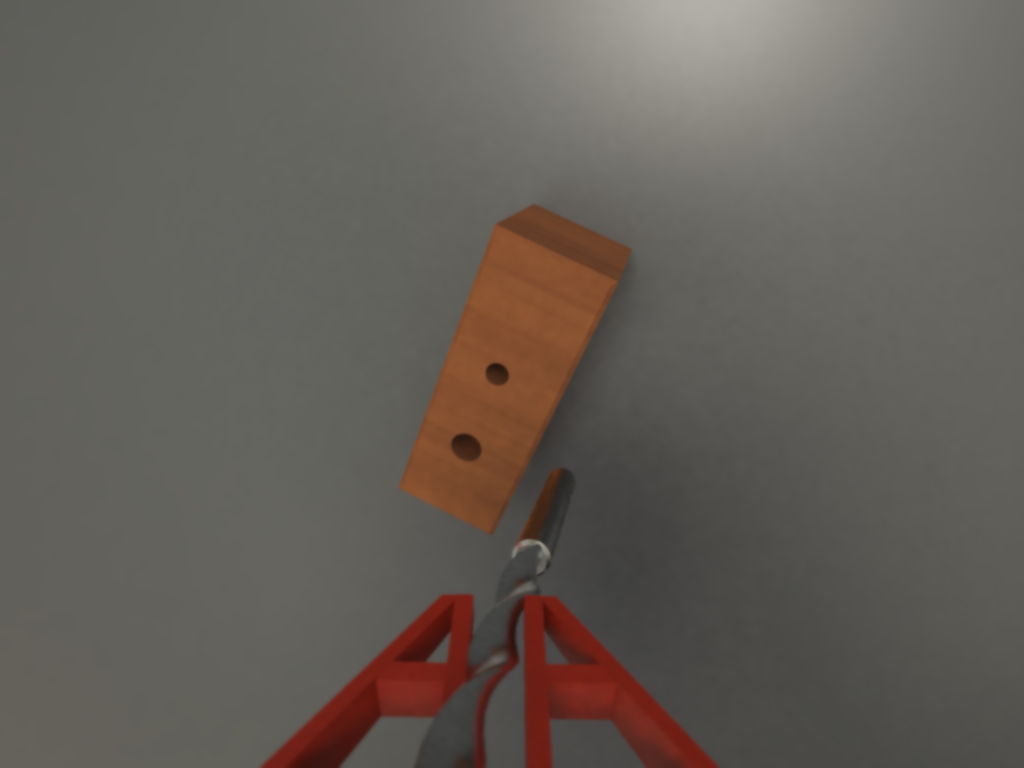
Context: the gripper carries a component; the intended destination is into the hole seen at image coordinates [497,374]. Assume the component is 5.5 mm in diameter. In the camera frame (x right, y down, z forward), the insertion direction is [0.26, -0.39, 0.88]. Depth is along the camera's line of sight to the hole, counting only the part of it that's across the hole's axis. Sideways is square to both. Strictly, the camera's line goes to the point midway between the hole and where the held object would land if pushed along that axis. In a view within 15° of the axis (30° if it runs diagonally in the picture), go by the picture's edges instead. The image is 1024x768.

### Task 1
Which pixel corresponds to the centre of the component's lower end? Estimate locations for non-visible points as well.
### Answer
(562, 480)

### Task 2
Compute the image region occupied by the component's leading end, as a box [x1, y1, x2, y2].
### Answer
[550, 470, 573, 491]

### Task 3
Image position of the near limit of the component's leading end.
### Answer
(567, 471)

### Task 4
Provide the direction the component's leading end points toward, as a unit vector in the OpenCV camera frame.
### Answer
[0.21, -0.16, 0.97]

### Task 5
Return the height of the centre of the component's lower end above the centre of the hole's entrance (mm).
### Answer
25 mm

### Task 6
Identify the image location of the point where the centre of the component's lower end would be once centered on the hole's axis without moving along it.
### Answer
(461, 422)

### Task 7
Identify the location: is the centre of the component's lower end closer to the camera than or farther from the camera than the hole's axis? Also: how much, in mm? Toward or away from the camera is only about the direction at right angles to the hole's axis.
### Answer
farther, 1 mm

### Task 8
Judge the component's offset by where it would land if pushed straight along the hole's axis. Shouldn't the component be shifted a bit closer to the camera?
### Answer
Yes

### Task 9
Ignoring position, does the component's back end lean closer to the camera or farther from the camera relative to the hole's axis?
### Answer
closer

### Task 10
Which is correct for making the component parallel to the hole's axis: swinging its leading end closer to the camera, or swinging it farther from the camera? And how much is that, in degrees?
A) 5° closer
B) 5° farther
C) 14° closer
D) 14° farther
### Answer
C

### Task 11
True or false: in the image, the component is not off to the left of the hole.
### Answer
True
